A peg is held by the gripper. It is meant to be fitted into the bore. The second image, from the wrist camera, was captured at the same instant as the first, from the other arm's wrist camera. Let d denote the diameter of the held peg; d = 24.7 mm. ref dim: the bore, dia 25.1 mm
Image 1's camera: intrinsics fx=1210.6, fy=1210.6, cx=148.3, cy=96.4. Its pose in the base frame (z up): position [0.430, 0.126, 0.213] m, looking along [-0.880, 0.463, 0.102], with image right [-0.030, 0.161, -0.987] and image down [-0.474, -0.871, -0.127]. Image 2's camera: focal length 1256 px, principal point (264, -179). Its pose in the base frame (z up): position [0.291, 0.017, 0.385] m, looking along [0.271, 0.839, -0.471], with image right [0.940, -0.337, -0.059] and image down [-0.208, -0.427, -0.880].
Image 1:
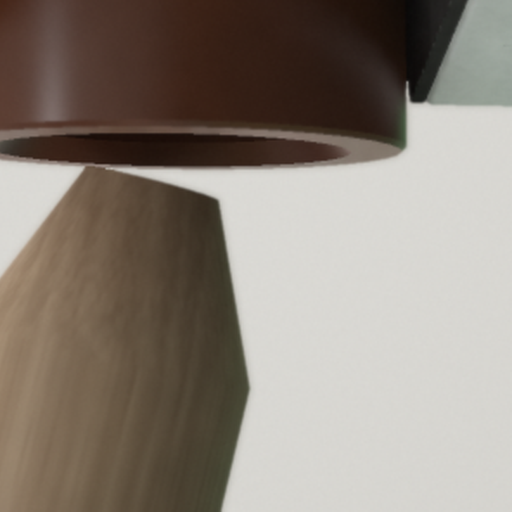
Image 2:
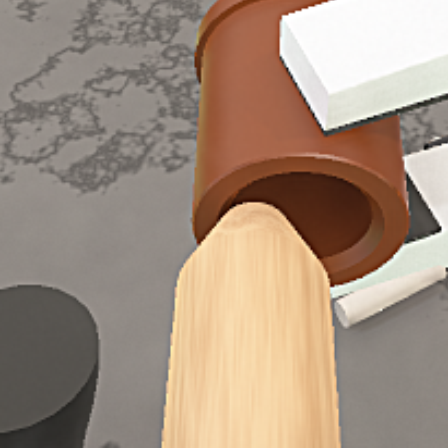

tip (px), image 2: (254, 230)
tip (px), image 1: (152, 183)
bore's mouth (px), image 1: (169, 152)
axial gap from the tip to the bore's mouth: 2 mm
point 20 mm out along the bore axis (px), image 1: (165, 406)
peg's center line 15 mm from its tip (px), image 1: (109, 353)
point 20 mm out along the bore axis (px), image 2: (302, 331)
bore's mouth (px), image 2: (300, 226)

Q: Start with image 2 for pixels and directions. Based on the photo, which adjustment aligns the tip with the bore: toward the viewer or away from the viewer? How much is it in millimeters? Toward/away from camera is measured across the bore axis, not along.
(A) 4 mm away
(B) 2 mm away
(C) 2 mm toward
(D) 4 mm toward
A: B

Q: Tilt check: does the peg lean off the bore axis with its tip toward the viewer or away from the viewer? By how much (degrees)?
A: 13° away

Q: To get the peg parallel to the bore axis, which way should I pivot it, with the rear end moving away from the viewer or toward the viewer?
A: away
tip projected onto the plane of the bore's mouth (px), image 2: (254, 220)

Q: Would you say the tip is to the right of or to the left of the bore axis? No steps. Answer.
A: left

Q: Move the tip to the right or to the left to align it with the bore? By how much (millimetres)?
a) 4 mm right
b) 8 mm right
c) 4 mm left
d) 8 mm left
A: b
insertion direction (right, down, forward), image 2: [0.01, -0.58, 0.82]
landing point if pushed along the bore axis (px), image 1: (152, 160)
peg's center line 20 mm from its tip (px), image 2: (252, 317)
